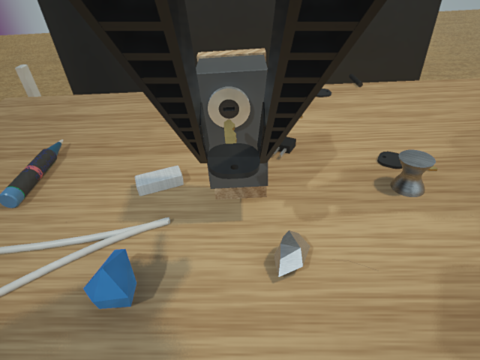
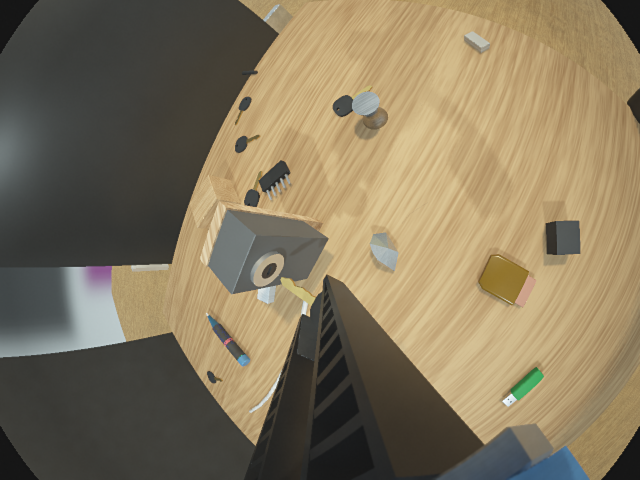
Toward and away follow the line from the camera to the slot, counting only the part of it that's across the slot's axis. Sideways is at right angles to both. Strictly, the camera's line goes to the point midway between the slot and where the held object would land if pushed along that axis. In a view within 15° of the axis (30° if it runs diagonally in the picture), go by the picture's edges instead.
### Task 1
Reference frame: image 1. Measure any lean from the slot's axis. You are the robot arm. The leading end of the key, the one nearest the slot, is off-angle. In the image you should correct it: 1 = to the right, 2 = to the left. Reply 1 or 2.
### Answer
1

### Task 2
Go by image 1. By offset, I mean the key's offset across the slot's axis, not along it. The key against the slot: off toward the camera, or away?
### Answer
away

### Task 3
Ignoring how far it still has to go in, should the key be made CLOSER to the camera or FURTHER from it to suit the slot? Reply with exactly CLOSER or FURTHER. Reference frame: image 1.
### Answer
CLOSER

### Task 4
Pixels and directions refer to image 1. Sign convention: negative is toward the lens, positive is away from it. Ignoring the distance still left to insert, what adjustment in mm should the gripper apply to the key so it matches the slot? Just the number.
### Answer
-4

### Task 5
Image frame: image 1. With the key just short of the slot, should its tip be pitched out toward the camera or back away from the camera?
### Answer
Back away from the camera

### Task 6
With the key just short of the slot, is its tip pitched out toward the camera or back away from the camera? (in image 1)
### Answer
Out toward the camera

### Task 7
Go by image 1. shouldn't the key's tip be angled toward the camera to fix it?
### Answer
no
